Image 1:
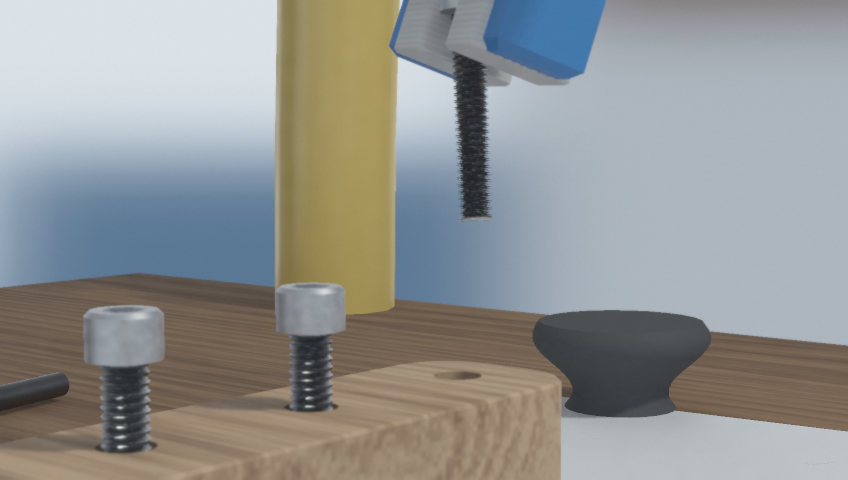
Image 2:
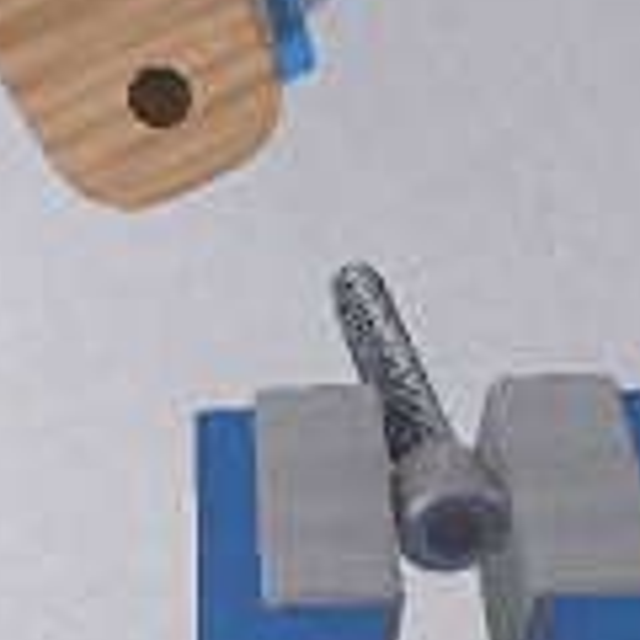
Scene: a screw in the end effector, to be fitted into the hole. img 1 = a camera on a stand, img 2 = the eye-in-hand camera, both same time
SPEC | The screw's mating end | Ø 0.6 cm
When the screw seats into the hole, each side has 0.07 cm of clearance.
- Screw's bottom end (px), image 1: [476, 220]
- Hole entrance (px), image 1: [457, 375]
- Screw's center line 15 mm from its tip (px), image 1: [472, 130]
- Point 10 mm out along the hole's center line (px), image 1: [457, 309]
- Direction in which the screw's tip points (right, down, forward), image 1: [0.04, 1.00, 0.00]
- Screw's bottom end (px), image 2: [355, 286]
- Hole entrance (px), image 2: [159, 97]
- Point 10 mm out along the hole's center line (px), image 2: [157, 130]
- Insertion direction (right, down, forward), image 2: [-0.01, -0.58, 0.82]
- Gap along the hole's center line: 21.6 mm
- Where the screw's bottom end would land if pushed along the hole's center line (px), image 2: [336, 199]
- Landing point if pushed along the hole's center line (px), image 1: [476, 349]

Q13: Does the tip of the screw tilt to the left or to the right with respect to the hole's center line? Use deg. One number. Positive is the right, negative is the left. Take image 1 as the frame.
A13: 2

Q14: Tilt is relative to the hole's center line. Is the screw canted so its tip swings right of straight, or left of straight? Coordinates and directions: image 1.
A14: Right

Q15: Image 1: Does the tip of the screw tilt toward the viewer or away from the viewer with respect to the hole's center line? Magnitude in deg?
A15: Toward, 5°

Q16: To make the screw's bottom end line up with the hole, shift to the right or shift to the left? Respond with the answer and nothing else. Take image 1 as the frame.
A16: Left

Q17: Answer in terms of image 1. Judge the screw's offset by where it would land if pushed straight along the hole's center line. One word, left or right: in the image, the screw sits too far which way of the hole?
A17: right

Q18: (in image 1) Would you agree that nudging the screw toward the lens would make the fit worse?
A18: No
